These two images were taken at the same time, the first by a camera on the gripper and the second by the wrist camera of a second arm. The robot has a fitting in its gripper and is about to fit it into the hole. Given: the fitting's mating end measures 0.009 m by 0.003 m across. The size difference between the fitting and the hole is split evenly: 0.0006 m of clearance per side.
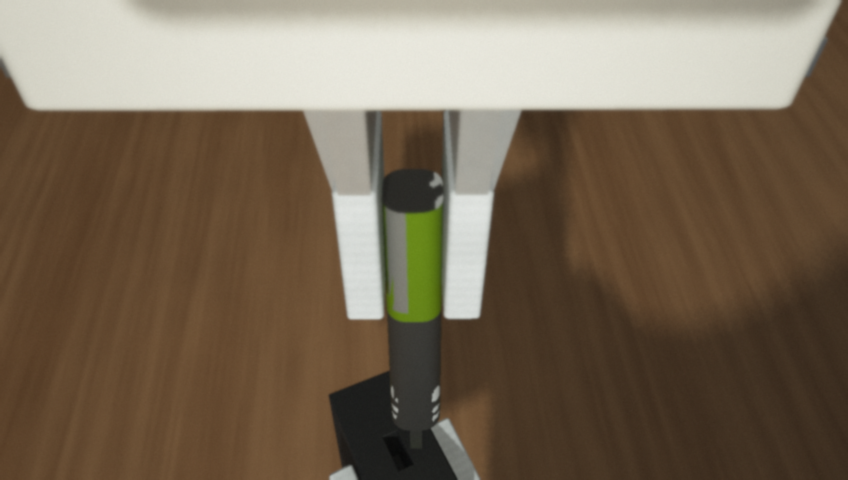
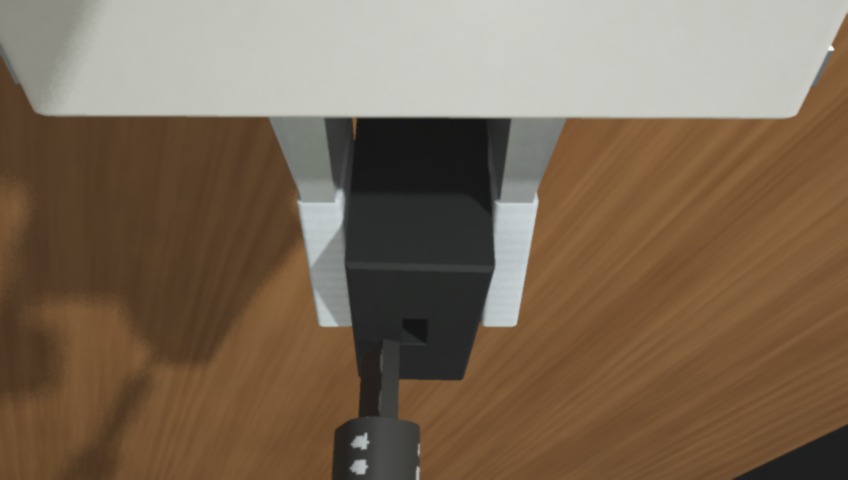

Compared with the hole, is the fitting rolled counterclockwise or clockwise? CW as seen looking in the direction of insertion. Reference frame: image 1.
clockwise
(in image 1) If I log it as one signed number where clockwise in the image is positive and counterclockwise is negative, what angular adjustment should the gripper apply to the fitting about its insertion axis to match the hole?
-24.9°
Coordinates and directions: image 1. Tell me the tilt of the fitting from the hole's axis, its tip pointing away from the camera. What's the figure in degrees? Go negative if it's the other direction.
-0.3
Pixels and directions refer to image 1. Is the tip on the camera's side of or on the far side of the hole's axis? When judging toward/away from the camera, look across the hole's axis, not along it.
far side
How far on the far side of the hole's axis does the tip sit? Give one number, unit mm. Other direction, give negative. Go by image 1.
+3
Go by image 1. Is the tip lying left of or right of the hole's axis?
right
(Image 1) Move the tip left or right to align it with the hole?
left
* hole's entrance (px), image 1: (397,450)
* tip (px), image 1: (416,432)
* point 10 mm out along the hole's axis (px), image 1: (397,430)
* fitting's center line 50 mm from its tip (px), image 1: (414,308)
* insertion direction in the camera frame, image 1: [-0.01, 0.72, 0.70]
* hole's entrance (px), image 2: (414,332)
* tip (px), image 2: (380,348)
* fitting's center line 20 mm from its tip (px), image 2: (375,473)
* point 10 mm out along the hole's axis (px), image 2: (413,389)
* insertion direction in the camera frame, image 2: [0.01, -0.84, 0.54]
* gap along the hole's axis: 3 mm
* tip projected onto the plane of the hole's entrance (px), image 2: (380,334)
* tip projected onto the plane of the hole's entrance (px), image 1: (416,437)
